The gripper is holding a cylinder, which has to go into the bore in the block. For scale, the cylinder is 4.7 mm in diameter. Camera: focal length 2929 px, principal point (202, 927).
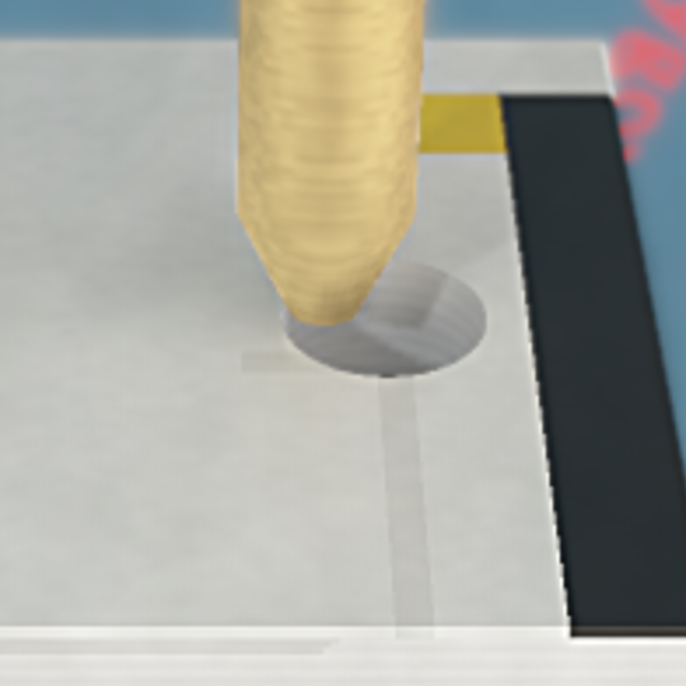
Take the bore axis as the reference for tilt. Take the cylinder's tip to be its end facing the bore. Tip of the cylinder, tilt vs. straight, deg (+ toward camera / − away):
9°
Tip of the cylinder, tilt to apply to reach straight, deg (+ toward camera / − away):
-9°
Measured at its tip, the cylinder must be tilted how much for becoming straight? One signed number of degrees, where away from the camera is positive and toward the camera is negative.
+9°
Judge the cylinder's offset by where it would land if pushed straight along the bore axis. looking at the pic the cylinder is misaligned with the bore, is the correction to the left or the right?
to the right
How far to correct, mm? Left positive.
-1.6 mm
